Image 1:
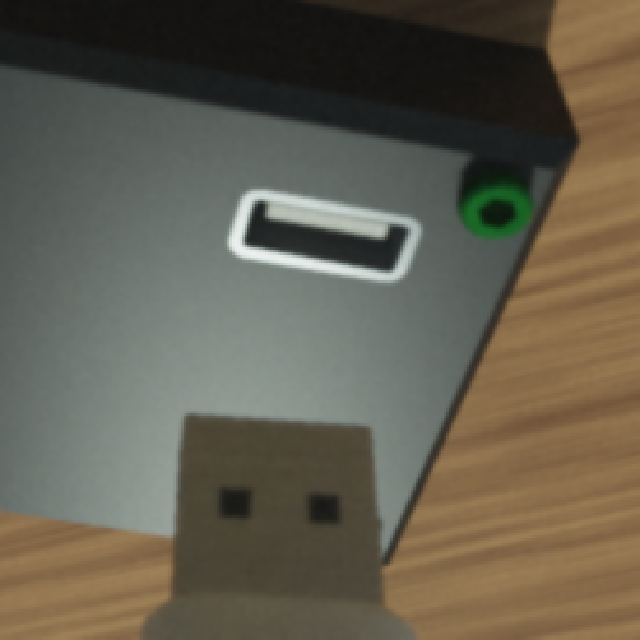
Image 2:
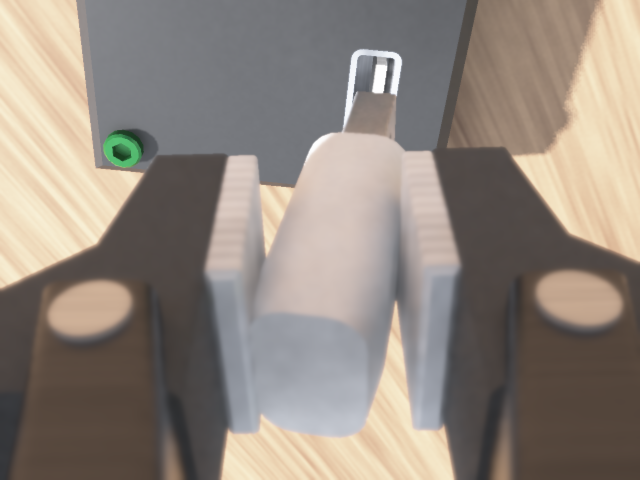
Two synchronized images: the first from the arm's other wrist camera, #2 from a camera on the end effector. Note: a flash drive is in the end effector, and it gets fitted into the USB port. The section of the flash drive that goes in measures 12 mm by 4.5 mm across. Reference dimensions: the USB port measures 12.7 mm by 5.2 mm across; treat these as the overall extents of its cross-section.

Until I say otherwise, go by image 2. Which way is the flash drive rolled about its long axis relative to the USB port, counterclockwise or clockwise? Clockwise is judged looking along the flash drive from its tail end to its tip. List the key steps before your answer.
Across its tip, its midline runs from (356, 137) to (394, 140)
Matched to the USB port, that would run from (356, 135) to (394, 142)
So it's rolled about 6° counterclockwise
=> Counterclockwise
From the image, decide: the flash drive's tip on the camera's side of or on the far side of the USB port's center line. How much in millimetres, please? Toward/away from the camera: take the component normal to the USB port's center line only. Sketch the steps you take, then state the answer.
Image 2: tip at (375, 139), USB port at (371, 99)
Image 1: tip at (274, 436), USB port at (325, 236)
Let g be the gap along the axis, d the offset away from image 2's camera, and s the offset to the right in image 2
s ≈ 0.5 mm
In image 2 it looks 4.5 mm out along the axis: 0.43 g + 0.9 d = 4.5
In image 1 it looks 12.3 mm out along the axis: 0.68 g + 0.12 d - 0.72 s = 12.3
Solving: g = 19.4 mm, d = -4.3 mm
=> Camera's side, 4.3 mm
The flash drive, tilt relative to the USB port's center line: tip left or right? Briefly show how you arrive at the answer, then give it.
Tip at (375, 139)
30 mm back along its center line: (326, 314)
If it were straight, that would be at (379, 314)
The difference has a component of 52.7 px left
At about 12.03 px/mm, that's 52.7 / 12.03 = 4.4 mm
Its tail end leans asin(4.4 / 30) = 8° that way, so its tip points right
=> Right
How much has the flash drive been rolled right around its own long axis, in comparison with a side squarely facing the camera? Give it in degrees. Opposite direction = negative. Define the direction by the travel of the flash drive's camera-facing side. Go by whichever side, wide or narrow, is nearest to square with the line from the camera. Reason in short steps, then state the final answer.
Across its tip, its midline runs from (356, 137) to (394, 140)
Square to the camera, that would run from (356, 133) to (394, 144)
So it's rolled about 13° left
=> -13
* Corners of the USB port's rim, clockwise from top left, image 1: (253, 197), (412, 226), (393, 274), (238, 246)
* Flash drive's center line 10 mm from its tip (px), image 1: (275, 599)
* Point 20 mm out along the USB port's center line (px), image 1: (339, 455)
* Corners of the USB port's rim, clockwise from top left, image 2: (357, 54), (396, 58), (383, 141), (347, 137)
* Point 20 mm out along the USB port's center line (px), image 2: (372, 173)
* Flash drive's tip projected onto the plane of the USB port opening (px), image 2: (374, 71)
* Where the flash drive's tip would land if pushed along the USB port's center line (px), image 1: (272, 228)
